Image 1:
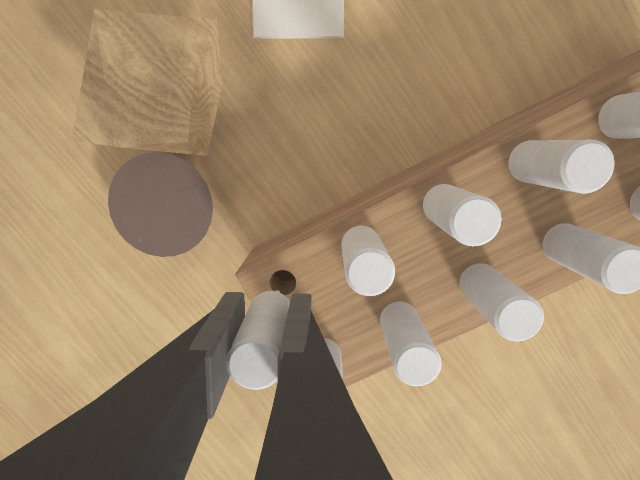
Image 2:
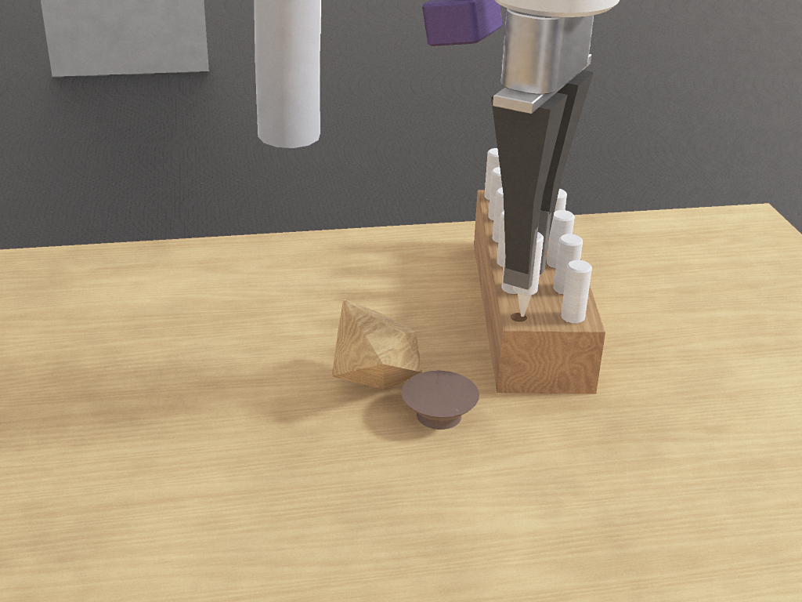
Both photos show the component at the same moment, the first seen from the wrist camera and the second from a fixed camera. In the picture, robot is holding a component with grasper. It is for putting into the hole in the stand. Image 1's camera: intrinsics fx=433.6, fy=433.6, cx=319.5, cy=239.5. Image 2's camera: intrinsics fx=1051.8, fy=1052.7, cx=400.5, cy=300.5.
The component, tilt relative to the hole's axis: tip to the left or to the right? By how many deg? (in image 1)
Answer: left, 0.3°
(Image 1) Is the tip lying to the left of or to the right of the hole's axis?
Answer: left
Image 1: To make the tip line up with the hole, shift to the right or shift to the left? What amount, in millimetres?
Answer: right, 0.9 mm
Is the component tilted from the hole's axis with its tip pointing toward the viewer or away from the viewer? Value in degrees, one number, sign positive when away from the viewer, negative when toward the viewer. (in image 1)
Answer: 0.0
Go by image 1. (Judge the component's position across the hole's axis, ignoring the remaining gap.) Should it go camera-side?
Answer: Yes.
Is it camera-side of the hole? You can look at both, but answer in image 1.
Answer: No.
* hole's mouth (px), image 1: [282, 282]
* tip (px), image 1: [277, 292]
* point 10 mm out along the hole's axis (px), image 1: [280, 291]
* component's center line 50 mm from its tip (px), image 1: [257, 356]
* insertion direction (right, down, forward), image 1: [0.02, -0.22, 0.98]
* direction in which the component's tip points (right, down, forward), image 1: [0.01, -0.22, 0.98]
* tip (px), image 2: [522, 315]
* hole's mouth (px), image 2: [518, 317]
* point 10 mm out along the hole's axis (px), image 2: [520, 303]
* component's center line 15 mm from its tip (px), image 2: [524, 294]
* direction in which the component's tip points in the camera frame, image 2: [-0.03, 0.85, 0.52]
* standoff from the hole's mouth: 3.0 mm
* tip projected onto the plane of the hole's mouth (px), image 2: [522, 319]
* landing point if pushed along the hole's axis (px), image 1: [278, 289]
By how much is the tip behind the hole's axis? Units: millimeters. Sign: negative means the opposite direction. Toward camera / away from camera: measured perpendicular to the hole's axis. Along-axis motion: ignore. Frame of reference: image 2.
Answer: -2.6
